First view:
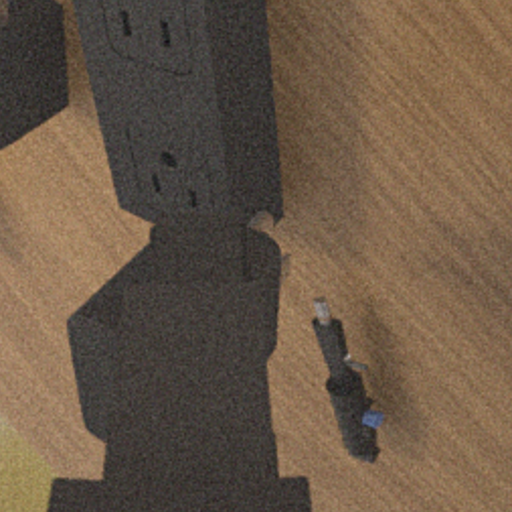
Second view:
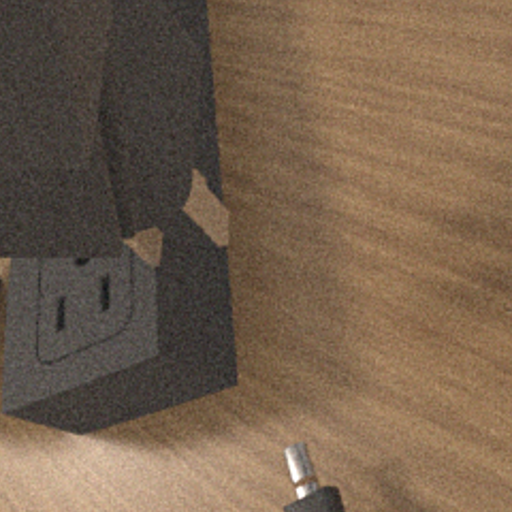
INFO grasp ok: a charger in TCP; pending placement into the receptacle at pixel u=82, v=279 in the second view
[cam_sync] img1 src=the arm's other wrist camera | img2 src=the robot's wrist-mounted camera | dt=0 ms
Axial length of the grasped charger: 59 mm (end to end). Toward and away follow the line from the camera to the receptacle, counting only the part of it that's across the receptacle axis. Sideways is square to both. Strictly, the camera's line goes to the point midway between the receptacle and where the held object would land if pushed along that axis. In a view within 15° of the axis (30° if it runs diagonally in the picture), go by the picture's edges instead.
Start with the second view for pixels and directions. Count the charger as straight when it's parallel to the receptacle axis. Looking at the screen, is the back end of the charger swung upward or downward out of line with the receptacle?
upward
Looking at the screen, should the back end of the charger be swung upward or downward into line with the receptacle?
downward
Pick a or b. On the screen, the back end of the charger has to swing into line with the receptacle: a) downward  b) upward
a
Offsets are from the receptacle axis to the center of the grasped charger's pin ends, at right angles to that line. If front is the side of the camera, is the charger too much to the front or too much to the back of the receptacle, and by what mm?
Too much to the front, 27 mm.
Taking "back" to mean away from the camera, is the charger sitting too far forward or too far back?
too far forward
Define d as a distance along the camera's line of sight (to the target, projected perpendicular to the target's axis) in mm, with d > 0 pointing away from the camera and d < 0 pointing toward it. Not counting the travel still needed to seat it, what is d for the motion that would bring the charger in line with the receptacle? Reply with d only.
27
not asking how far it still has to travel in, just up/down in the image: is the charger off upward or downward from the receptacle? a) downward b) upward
b
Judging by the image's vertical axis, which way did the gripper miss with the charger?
Up
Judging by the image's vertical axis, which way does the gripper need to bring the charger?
Down
